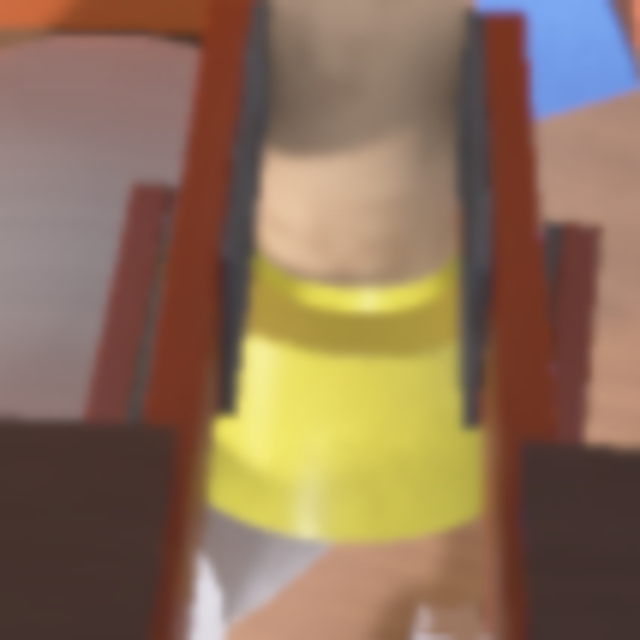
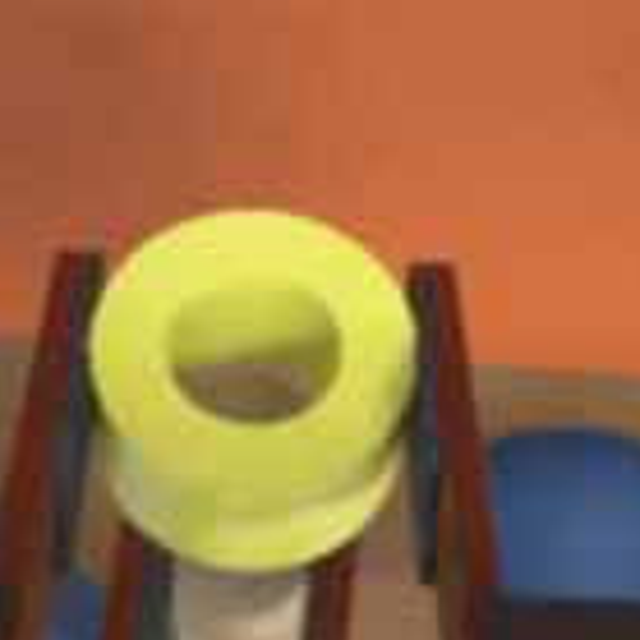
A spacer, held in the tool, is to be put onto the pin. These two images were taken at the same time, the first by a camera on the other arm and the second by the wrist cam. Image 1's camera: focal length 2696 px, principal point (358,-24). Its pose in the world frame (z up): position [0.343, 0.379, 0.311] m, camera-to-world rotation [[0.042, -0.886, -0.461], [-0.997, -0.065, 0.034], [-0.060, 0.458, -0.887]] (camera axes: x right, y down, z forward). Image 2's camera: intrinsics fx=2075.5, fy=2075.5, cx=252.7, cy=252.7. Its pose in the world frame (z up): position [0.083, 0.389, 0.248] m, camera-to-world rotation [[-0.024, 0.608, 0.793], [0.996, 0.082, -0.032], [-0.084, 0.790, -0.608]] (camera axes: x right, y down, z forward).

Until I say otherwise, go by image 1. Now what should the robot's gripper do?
It's lined up and straight, so guide it straight on.

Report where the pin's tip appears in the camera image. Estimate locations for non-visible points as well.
(356,242)

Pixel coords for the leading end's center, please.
(355,259)

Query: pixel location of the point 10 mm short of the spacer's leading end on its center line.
(347,381)

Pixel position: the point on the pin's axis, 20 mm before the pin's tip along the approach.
(343,482)

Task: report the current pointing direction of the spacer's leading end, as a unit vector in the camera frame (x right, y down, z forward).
[0.06, -0.92, -0.39]

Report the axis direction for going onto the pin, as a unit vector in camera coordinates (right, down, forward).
[0.05, -0.92, -0.39]

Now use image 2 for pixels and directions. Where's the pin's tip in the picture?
(248,441)

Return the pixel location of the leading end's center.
(248,431)

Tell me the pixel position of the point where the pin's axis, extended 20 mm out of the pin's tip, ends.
(252,324)

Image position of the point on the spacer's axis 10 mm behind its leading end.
(251,374)

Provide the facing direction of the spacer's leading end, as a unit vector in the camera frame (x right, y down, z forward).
[-0.03, 0.54, 0.84]

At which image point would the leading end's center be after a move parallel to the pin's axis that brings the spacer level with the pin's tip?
(248,439)

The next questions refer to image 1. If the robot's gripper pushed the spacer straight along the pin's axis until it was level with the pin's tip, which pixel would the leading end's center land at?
(356,241)

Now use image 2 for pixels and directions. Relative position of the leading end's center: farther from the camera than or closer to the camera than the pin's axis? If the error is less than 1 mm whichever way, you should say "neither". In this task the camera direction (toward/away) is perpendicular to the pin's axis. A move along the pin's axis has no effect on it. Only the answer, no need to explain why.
neither

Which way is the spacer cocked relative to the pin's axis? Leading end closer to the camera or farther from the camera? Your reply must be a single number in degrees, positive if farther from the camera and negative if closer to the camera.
0

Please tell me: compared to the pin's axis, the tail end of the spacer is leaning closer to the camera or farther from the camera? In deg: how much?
0°
